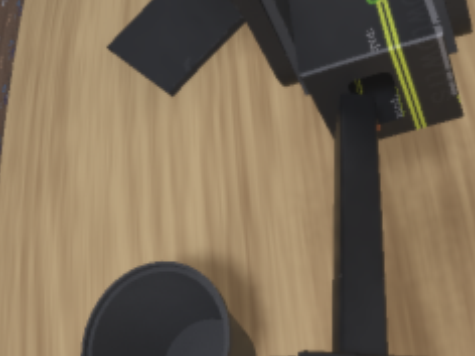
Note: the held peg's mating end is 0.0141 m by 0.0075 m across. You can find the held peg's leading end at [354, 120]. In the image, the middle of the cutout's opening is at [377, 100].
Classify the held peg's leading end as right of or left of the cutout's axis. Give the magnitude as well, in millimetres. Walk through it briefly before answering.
Tip at [354, 120], cutout at [377, 100]
Gap along the axis ≈ 1.8 mm
Pushed straight in, it lands at [353, 114]
Its miss has a component of 26.6 px left
Scale that way ≈ 4.63 px/mm
Offset = 26.6 / 4.63 = 5.7 mm
So: 5.7 mm left
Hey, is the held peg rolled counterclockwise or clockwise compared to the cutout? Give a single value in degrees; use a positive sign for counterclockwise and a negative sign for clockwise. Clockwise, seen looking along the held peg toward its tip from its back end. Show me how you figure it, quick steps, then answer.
Across its tip, its midline runs from [337, 118] to [371, 121]
Matched to the cutout, that would run from [337, 124] to [371, 116]
So it's rolled about 24° clockwise
So: -24
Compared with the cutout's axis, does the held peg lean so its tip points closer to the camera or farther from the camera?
Farther
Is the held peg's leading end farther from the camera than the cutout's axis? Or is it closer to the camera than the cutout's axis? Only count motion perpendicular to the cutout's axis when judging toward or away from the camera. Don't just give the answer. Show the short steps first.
Tip at [354, 120], cutout at [377, 100]
Gap along the axis ≈ 1.8 mm
Pushed straight in, it lands at [353, 114]
Its miss has a component of 8.7 px farther from the camera
Scale that way ≈ 3.02 px/mm
Offset = 8.7 / 3.02 = 2.9 mm
So: Farther
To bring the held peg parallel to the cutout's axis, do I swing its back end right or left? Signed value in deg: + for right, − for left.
6
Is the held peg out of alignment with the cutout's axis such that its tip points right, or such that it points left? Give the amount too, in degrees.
6° right
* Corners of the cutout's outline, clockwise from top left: [345, 82], [390, 69], [407, 116], [366, 128]
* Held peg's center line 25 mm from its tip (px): [356, 201]
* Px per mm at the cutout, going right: 4.7
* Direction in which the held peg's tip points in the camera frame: [0.01, -0.82, 0.57]
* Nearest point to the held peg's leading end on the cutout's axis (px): [379, 106]
